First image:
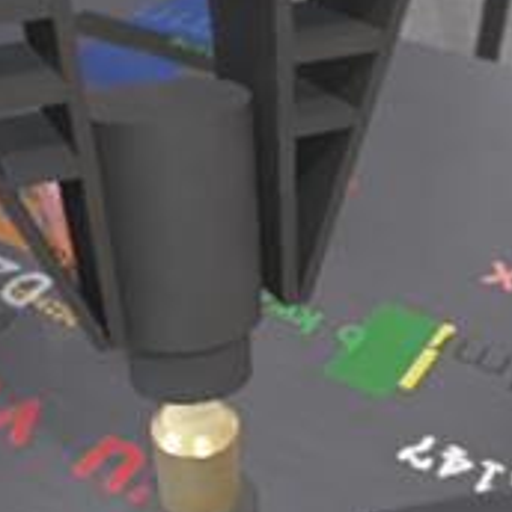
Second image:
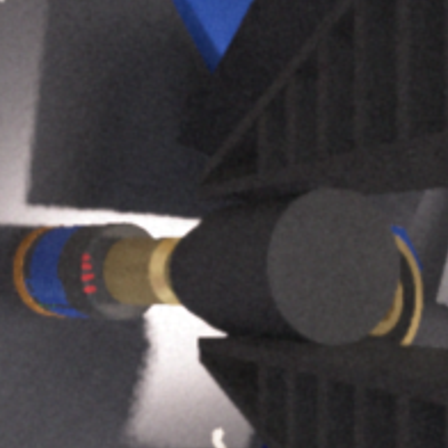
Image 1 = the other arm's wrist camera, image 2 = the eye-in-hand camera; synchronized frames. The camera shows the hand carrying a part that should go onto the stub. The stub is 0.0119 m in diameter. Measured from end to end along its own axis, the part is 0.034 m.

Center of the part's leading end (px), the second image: [215, 271]
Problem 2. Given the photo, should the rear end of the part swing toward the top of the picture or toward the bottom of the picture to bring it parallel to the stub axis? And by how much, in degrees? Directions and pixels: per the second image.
Down, 1°
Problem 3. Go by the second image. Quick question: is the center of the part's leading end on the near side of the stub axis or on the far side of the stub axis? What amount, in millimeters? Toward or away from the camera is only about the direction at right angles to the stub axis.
Far side, 0.1 mm
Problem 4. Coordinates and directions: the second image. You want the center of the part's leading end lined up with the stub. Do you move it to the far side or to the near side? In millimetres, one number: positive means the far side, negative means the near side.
-0.1
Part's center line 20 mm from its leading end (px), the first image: [175, 226]
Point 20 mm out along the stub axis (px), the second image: [266, 272]
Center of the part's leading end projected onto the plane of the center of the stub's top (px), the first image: [194, 417]
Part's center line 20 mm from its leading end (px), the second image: [278, 268]
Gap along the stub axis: 7.8 mm
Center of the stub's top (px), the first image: [194, 416]
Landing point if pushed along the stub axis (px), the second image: [185, 271]
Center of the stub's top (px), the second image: [185, 271]
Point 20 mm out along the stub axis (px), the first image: [186, 298]
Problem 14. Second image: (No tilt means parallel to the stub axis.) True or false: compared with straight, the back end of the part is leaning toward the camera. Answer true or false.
true
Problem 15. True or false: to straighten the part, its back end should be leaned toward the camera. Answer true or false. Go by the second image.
false
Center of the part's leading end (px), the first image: [191, 374]
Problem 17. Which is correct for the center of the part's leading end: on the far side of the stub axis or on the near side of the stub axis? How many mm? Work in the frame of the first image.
Near side, 0.1 mm
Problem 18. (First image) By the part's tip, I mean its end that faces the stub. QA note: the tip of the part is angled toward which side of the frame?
Right
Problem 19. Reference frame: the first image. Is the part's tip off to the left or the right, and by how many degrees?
The right, 2°
